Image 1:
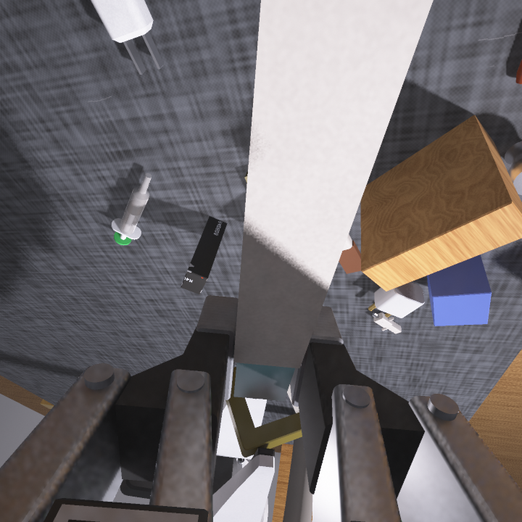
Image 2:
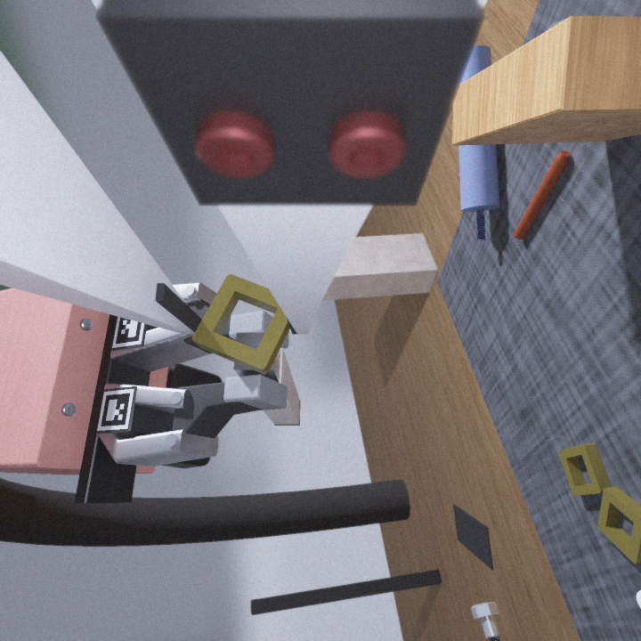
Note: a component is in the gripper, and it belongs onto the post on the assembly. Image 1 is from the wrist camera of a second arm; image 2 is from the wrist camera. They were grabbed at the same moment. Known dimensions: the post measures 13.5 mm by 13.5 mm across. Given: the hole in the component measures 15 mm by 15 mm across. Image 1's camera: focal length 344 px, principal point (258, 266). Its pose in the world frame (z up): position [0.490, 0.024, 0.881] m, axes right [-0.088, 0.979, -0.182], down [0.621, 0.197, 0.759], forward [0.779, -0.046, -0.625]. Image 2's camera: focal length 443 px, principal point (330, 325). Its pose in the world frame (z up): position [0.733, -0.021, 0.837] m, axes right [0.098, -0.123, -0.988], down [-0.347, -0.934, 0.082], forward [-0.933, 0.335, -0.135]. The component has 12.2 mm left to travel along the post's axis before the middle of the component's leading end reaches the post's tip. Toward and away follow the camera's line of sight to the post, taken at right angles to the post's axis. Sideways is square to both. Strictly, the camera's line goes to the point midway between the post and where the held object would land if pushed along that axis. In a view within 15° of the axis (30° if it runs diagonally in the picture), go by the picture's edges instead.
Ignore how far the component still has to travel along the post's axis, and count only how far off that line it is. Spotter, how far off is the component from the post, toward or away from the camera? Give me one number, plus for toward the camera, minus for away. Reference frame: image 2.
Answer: -3.7 mm

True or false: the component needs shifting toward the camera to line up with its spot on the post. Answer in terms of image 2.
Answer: True

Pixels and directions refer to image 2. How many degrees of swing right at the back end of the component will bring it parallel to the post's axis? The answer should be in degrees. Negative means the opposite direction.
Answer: 0

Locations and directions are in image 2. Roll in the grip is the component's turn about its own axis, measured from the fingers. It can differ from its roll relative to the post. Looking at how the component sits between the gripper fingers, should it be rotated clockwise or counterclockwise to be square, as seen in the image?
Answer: Counterclockwise

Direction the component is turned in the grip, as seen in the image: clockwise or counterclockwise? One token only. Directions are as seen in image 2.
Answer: clockwise

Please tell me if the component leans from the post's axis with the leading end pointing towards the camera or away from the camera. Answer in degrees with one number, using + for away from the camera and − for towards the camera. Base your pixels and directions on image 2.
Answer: -1

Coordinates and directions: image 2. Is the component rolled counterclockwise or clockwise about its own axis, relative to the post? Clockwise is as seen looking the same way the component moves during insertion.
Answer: Clockwise

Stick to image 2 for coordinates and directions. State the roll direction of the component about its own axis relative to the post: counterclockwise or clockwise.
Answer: Clockwise
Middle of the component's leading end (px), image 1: (269, 395)
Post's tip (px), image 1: (260, 375)
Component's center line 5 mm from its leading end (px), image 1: (268, 402)
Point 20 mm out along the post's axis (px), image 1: (254, 404)
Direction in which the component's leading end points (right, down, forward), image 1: [0.08, -0.70, -0.71]
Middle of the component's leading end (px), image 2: (249, 327)
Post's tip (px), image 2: (254, 350)
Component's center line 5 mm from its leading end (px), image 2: (246, 321)
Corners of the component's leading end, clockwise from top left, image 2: (232, 282), (299, 308), (266, 376), (196, 346)
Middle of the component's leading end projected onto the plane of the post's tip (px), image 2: (255, 339)
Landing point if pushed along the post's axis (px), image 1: (274, 376)

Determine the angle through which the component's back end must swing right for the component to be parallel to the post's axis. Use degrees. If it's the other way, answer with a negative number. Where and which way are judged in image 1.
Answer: -1

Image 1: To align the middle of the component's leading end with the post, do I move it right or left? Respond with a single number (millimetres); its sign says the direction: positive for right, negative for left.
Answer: -4.1

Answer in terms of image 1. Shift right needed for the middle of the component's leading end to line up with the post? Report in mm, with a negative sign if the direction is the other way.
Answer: -4.1
